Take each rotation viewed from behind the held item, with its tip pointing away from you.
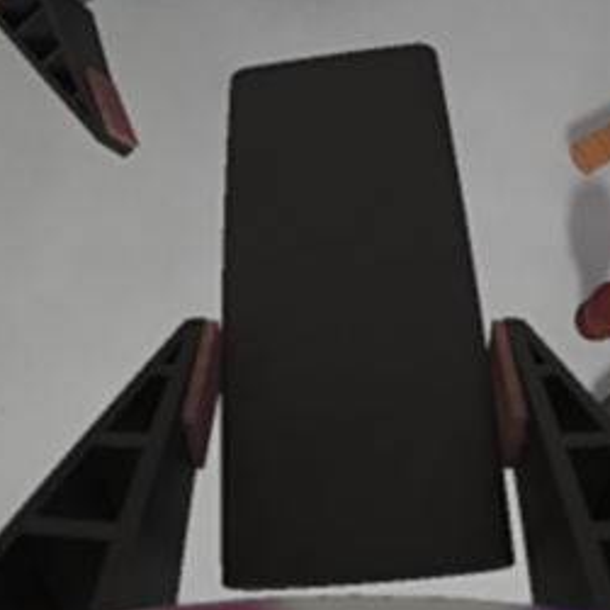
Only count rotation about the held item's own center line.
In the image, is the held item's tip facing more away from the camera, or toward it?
away
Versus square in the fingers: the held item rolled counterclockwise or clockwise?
counterclockwise
